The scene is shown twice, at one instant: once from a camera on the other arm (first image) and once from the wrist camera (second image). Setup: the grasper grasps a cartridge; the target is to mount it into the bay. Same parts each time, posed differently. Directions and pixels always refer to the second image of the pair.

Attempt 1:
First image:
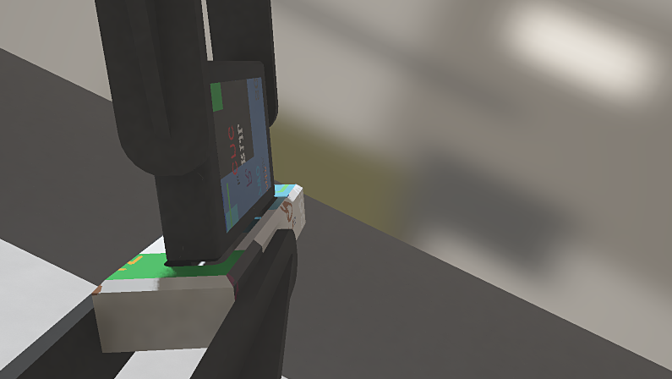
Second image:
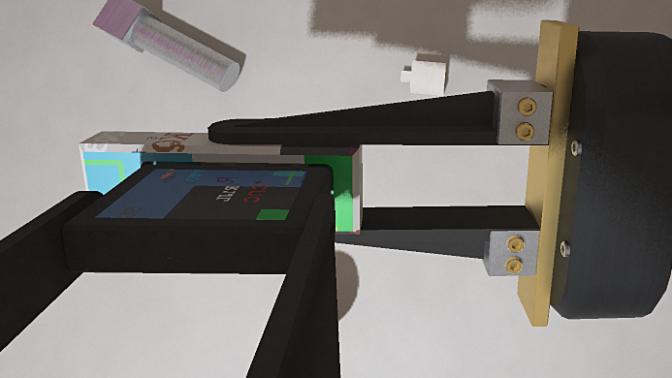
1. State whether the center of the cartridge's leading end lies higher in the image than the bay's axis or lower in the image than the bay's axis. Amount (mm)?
0 mm
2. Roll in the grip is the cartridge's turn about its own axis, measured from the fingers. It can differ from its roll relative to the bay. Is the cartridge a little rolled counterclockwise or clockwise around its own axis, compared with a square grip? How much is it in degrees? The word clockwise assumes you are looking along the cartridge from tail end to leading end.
0°
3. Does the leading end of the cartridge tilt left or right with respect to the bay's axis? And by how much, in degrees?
0°
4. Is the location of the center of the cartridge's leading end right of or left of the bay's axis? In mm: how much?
0 mm
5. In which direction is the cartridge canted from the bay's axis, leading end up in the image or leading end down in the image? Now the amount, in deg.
0°

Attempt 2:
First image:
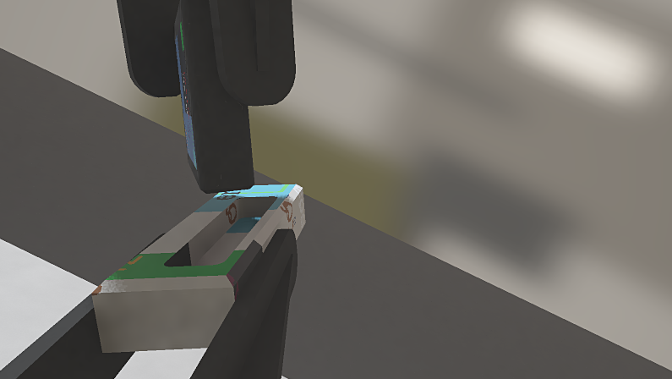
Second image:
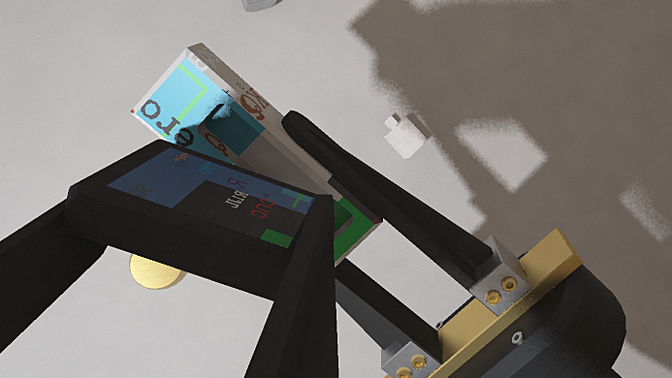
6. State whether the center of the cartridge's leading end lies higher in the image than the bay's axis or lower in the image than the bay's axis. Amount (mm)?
higher, 1 mm
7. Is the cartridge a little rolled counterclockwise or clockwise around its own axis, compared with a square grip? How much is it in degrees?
clockwise, 19°
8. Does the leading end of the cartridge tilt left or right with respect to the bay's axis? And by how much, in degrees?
right, 2°
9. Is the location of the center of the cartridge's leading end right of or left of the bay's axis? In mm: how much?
left, 8 mm
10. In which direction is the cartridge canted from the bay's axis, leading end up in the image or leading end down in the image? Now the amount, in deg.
down, 2°

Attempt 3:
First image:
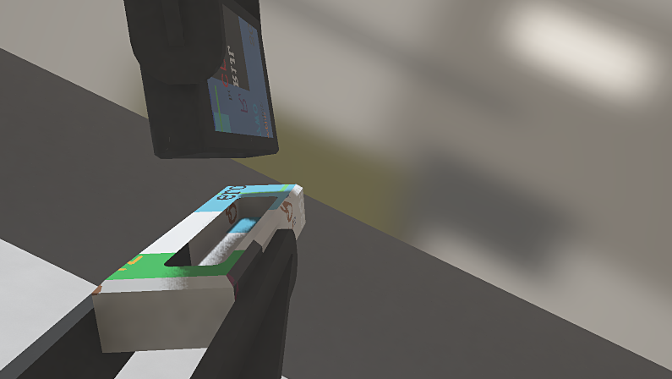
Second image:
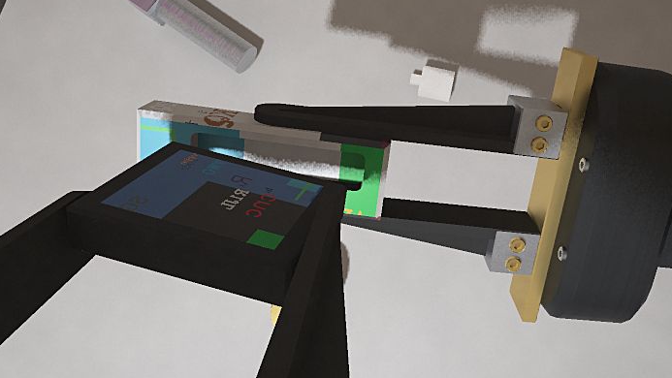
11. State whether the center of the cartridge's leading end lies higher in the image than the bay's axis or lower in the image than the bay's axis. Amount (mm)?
higher, 1 mm
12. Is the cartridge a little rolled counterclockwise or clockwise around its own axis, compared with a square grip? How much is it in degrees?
clockwise, 9°
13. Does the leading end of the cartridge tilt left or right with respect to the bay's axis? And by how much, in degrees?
right, 12°
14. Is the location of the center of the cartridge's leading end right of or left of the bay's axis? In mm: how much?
left, 2 mm
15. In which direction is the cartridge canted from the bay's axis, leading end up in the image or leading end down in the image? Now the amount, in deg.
up, 5°

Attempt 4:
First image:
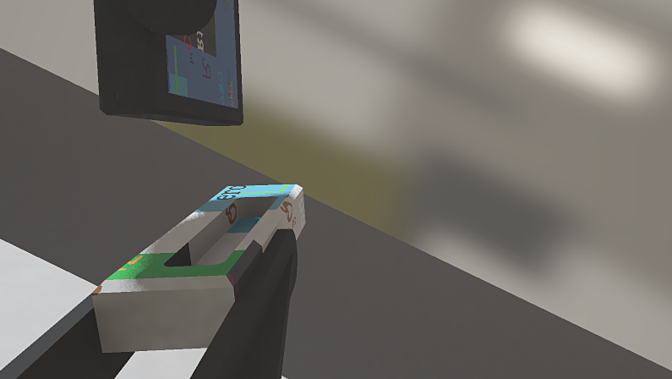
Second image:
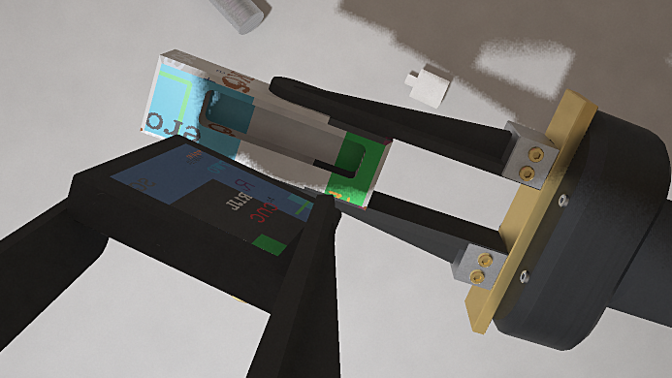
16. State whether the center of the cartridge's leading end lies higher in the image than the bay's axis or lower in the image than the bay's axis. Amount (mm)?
lower, 8 mm
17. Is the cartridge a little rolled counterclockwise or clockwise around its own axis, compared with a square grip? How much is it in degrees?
clockwise, 22°
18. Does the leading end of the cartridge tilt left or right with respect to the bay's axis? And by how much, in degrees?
right, 9°
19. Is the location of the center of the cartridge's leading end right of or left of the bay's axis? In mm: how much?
left, 4 mm
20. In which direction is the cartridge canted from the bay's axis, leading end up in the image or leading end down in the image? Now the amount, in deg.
down, 4°

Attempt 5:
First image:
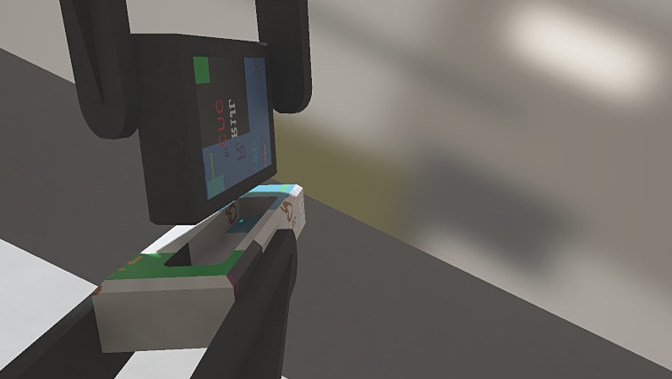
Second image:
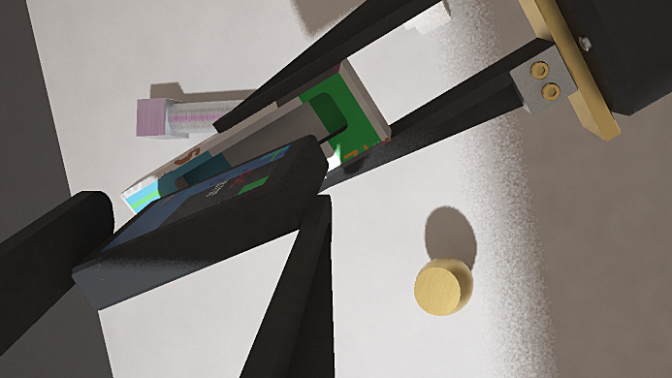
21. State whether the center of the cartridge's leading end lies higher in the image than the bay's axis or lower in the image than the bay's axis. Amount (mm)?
lower, 8 mm
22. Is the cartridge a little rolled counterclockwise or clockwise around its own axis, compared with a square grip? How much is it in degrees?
counterclockwise, 25°
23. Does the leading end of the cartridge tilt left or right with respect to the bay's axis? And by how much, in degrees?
right, 1°
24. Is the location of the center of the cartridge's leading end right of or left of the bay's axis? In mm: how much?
left, 6 mm
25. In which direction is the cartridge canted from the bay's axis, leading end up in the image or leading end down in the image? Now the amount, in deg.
down, 1°
